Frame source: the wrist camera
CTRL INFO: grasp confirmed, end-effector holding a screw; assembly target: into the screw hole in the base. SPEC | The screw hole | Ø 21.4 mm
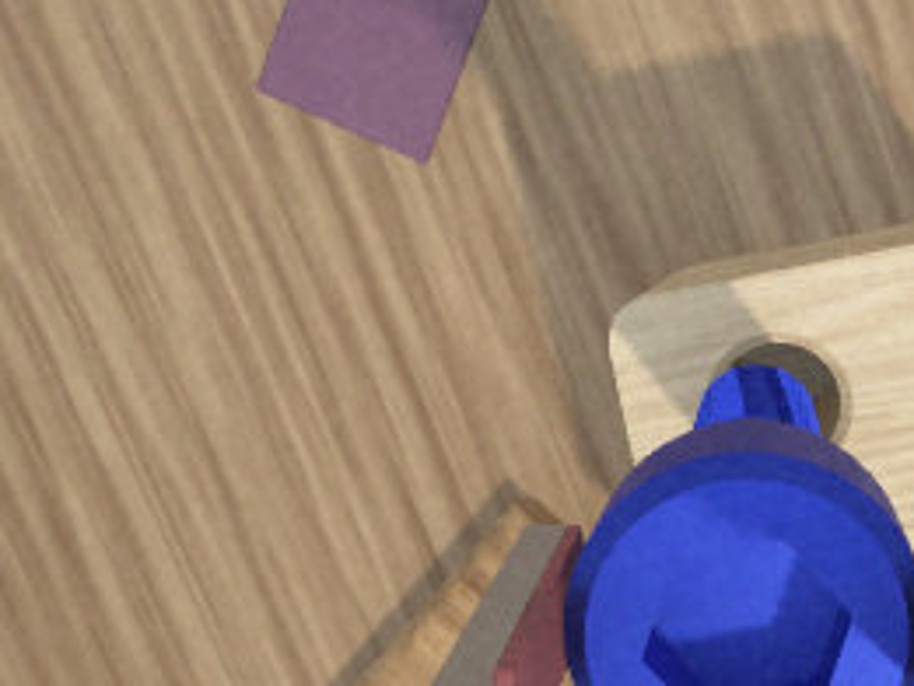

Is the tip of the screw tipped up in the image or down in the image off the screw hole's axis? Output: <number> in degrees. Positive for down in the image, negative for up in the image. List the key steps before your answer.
Tip at (756, 421)
50 mm back along its center line: (753, 481)
If it were straight, that would be at (734, 490)
The difference has a component of 8.9 px up in the image
At about 7.47 px/mm, that's 8.9 / 7.47 = 1.2 mm
Its back end leans asin(1.2 / 50) = 1° that way, so its tip points down in the image
Final answer: 1
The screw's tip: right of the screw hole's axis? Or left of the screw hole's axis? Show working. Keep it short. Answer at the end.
Tip at (756, 421), screw hole at (778, 406)
Gap along the axis ≈ 6.7 mm
Pushed straight in, it lands at (758, 414)
Its miss has a component of 20.4 px left
Scale that way ≈ 5.85 px/mm
Offset = 20.4 / 5.85 = 3.5 mm
Final answer: left
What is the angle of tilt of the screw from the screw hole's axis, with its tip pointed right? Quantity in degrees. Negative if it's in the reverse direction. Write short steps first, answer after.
Tip at (756, 421)
50 mm back along its center line: (753, 481)
If it were straight, that would be at (734, 490)
The difference has a component of 19.0 px right
At about 7.67 px/mm, that's 19.0 / 7.67 = 2.5 mm
Its back end leans asin(2.5 / 50) = 3° that way, so its tip points left
Final answer: -3
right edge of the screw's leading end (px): (810, 421)
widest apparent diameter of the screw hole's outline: 125 px
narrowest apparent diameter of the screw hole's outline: 122 px
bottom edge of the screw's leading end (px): (756, 474)
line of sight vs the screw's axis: 9 degrees
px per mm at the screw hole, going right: 5.8
